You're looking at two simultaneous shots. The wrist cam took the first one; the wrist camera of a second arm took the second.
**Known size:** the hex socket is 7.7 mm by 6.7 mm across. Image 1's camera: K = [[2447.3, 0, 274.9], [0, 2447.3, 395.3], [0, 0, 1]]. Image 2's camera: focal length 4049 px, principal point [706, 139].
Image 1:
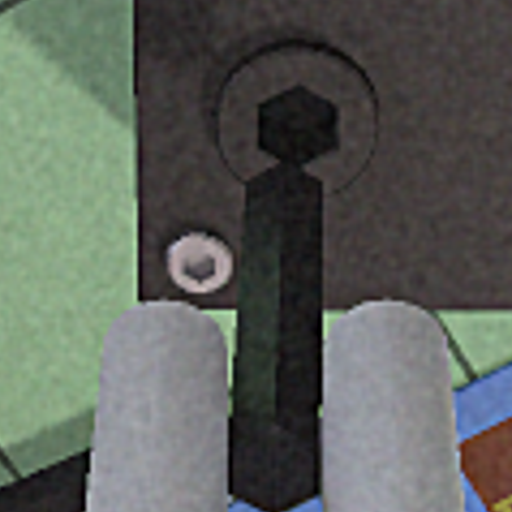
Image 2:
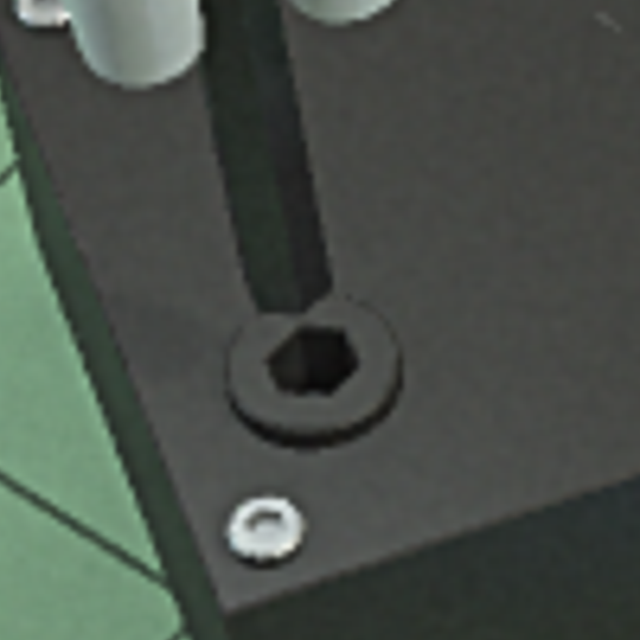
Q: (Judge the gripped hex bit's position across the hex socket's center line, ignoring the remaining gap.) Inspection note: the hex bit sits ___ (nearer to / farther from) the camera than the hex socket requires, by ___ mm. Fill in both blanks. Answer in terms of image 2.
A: Nearer to, 2 mm
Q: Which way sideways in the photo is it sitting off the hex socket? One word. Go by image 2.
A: left
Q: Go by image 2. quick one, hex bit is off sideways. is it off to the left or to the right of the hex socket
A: to the left
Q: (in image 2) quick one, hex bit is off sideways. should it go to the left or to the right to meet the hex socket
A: to the right
